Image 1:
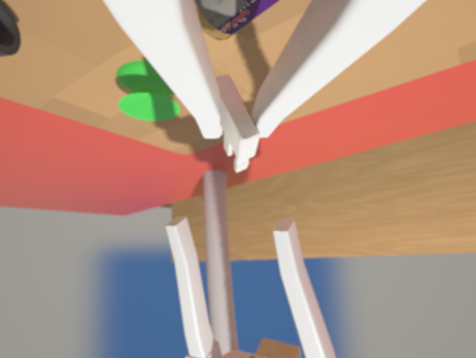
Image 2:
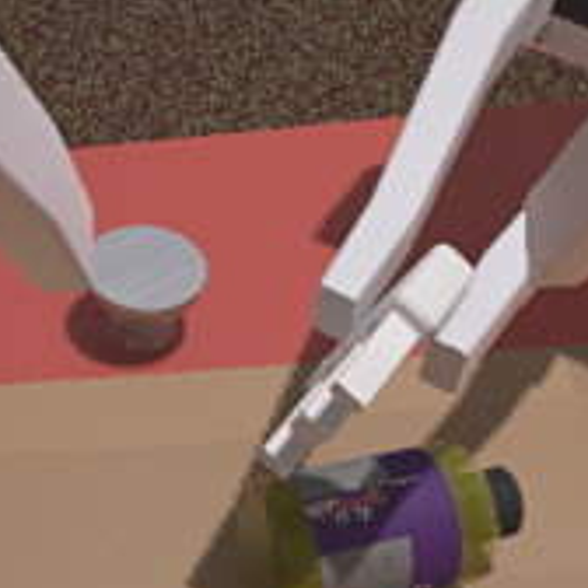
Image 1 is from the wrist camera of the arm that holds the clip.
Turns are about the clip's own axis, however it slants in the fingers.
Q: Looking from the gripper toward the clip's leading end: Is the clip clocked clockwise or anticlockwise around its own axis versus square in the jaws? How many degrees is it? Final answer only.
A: Anticlockwise, 23°
